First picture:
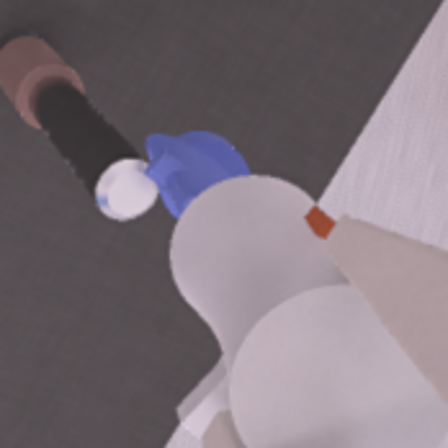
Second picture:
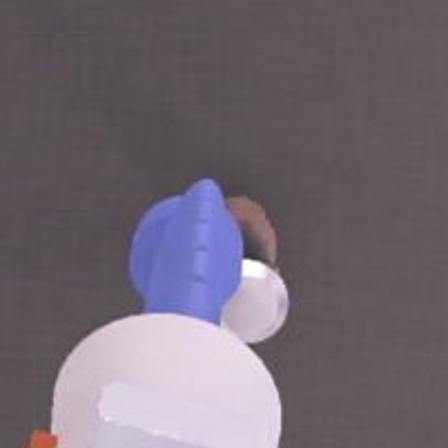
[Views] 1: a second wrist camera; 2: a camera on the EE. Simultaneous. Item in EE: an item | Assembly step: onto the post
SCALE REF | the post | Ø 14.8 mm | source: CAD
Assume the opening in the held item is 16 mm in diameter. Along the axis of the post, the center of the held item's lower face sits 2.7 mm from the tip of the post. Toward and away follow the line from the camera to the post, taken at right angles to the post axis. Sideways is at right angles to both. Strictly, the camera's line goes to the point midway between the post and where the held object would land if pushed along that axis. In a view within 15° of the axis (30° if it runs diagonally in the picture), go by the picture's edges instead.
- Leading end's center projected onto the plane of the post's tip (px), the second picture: (189, 242)

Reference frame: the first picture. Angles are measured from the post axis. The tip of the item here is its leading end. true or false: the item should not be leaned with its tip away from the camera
true

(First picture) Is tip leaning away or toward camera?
away
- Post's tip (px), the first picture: (131, 193)
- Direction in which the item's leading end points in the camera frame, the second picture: [0.10, -0.31, 0.95]
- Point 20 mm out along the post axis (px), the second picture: (252, 335)
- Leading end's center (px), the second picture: (188, 245)
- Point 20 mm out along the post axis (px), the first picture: (167, 237)
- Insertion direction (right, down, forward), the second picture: [0.08, -0.03, 1.00]
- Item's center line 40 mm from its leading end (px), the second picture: (170, 382)
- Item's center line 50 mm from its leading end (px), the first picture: (257, 262)

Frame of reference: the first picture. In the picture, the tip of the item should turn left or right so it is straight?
left

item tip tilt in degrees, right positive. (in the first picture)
5
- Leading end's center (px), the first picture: (198, 172)
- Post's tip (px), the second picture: (247, 304)
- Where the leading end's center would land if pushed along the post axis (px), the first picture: (192, 167)

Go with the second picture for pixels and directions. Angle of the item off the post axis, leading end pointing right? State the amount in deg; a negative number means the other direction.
1

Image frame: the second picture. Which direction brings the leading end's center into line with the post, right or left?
Right

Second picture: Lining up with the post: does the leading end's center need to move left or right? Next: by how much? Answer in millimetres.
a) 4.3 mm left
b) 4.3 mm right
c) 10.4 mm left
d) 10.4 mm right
d
